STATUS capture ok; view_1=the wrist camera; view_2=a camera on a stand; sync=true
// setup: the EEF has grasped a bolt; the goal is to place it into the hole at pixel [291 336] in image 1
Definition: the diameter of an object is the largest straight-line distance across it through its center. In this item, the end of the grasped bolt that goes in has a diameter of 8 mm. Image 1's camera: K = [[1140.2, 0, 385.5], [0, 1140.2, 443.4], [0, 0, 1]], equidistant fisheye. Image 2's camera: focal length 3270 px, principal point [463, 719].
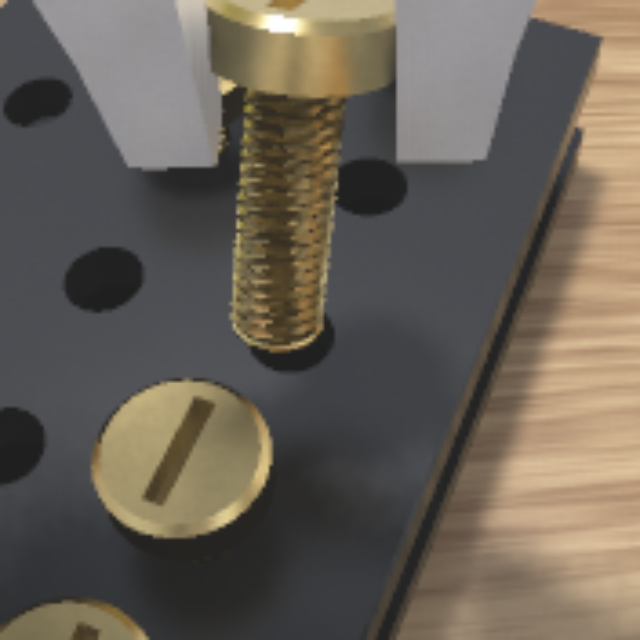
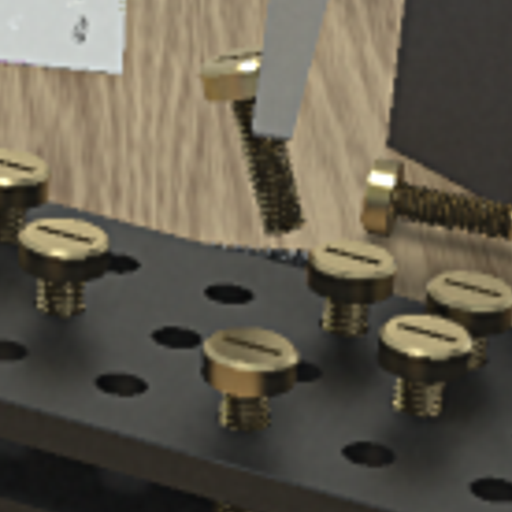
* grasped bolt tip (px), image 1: [275, 326]
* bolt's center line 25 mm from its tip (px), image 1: [299, 57]
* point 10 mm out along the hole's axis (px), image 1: [284, 275]
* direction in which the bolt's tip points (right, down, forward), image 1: [-0.12, 0.76, 0.64]
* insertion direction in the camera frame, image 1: [-0.01, 0.49, 0.87]
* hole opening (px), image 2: [229, 294]
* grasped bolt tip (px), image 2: [284, 228]
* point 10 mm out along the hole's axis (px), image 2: [234, 241]
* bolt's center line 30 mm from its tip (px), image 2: [241, 59]
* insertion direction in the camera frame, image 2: [-0.13, 0.85, 0.51]
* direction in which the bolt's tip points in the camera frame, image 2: [0.22, 0.89, 0.40]
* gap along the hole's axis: 13.5 mm
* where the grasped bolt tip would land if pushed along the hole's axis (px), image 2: [277, 300]
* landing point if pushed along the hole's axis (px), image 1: [285, 407]
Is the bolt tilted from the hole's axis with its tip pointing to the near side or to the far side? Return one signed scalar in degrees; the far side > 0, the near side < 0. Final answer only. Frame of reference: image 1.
-19
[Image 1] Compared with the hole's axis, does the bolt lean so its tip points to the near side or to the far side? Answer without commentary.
near side
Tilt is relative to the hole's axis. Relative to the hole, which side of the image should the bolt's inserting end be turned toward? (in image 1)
Right
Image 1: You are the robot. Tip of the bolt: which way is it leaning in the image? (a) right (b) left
b
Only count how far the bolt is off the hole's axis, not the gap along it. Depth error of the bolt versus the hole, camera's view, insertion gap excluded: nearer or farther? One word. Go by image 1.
nearer
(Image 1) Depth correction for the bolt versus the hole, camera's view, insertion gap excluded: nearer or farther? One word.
farther
